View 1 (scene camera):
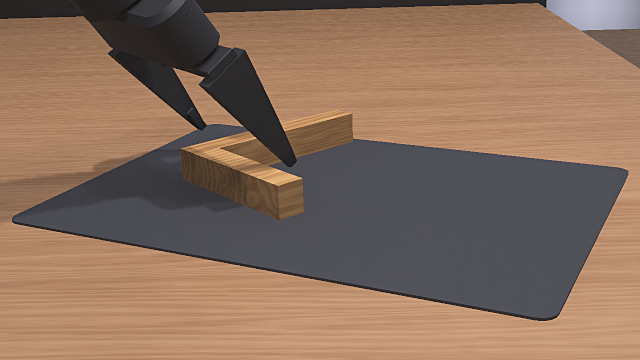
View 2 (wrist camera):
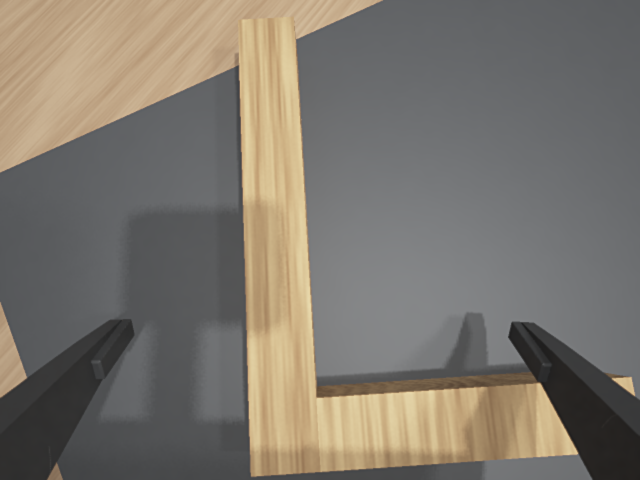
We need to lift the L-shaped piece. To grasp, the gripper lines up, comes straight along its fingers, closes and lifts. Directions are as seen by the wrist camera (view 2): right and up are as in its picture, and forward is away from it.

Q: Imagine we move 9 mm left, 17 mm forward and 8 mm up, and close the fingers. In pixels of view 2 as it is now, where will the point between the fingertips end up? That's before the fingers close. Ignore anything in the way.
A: (292, 291)

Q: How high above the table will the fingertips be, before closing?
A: 5 mm

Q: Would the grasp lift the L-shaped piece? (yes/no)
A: yes
